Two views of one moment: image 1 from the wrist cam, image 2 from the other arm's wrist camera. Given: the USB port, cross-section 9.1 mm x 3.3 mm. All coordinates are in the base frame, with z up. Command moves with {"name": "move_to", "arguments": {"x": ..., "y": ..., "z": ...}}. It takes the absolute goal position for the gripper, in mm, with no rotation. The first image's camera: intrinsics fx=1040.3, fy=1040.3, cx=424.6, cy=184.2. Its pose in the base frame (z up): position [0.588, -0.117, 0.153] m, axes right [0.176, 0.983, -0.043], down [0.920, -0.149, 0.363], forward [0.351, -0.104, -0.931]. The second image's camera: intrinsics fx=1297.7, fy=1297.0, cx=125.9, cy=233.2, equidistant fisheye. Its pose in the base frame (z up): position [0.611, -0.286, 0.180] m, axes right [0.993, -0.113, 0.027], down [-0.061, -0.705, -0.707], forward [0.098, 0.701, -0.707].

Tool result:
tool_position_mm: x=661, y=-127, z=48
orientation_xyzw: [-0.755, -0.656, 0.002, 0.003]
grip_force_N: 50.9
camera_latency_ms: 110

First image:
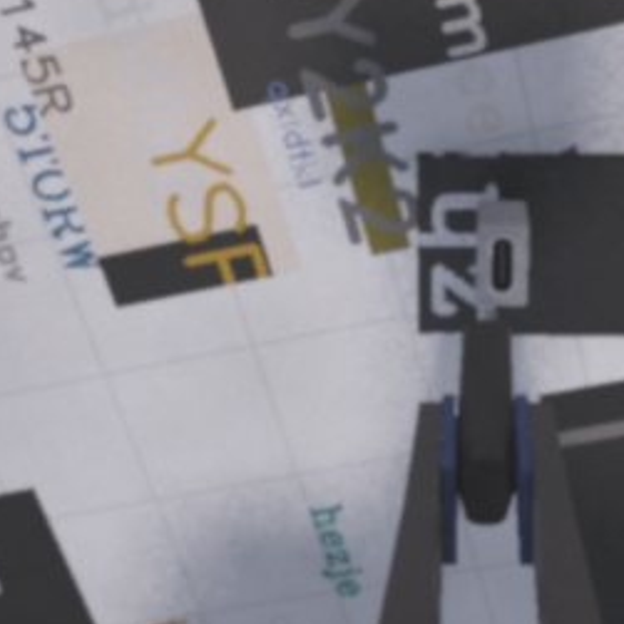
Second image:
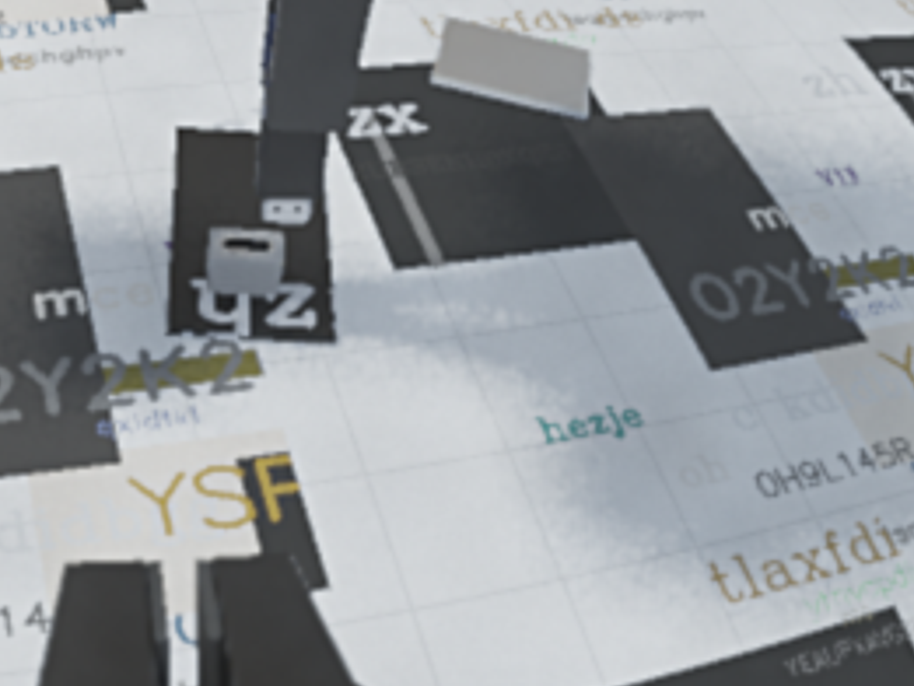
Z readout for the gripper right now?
48

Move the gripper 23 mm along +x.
{"name": "move_to", "arguments": {"x": 684, "y": -127, "z": 48}}

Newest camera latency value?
110 ms
